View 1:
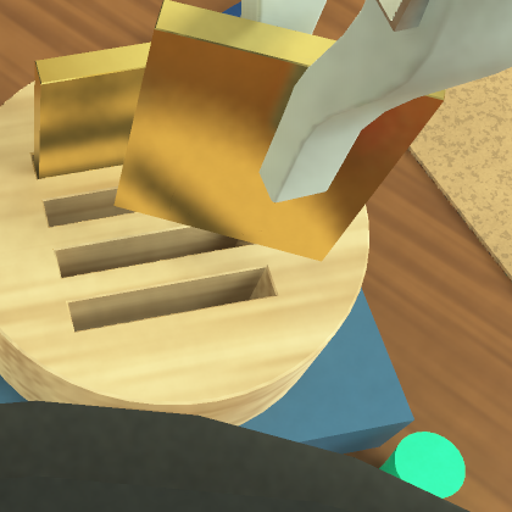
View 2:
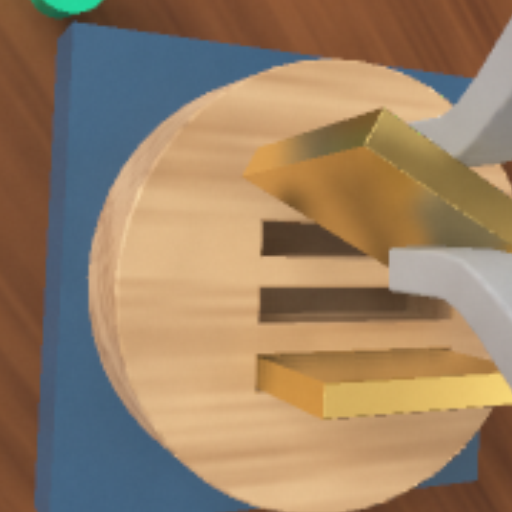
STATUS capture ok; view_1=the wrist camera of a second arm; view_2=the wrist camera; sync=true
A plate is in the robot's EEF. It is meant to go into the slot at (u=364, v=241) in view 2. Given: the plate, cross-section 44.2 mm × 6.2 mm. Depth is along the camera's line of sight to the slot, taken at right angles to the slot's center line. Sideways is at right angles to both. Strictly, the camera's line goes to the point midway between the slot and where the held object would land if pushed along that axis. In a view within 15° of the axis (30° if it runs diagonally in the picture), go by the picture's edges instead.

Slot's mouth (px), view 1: x=156, y=246
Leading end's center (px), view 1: x=219, y=221
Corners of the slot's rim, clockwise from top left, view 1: x=55, y=249, x=248, y=215, x=257, y=242, x=61, y=277
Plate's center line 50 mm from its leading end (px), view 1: x=296, y=57
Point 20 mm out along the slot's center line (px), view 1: x=170, y=195
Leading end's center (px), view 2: x=344, y=222
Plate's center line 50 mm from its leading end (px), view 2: x=485, y=210
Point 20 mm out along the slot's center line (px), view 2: x=410, y=244
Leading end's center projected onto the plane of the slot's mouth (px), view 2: x=318, y=221
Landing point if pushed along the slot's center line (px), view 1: x=207, y=252
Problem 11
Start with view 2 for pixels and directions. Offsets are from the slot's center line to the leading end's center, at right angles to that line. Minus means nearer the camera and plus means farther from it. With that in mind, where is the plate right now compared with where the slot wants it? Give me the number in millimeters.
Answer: -10.8 mm
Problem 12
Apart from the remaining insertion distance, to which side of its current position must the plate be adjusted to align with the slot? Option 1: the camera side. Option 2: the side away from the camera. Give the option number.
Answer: 2
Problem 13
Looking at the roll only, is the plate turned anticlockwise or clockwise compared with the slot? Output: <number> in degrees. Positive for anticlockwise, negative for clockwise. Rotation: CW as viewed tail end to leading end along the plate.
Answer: -28
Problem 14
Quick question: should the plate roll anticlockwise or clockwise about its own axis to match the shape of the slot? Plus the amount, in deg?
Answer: Anticlockwise, 28°
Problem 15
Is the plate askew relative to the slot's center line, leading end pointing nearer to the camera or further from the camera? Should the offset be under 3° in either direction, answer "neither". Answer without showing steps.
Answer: neither
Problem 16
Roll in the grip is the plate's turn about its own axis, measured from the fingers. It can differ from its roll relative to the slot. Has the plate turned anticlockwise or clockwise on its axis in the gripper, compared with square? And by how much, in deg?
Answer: Clockwise, 31°
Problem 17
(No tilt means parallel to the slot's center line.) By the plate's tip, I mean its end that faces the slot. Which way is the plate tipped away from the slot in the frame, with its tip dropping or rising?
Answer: dropping
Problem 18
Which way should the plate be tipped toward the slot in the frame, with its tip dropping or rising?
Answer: rising
